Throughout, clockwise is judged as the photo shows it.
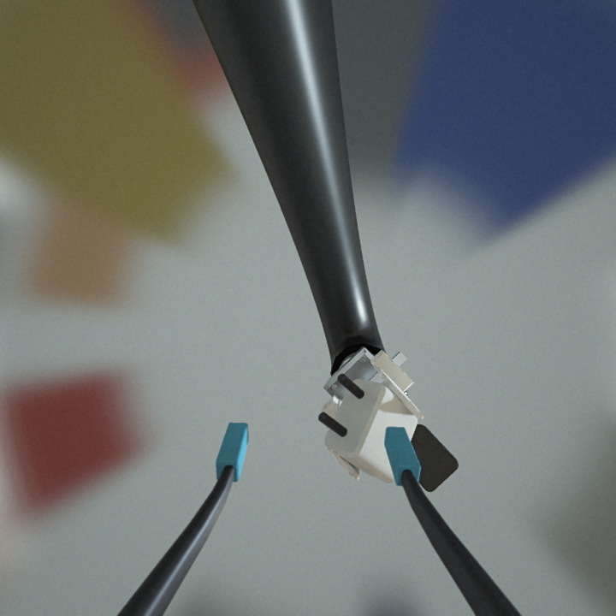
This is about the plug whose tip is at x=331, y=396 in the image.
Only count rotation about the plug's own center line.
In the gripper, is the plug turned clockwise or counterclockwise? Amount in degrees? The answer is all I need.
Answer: 28.9 degrees counterclockwise
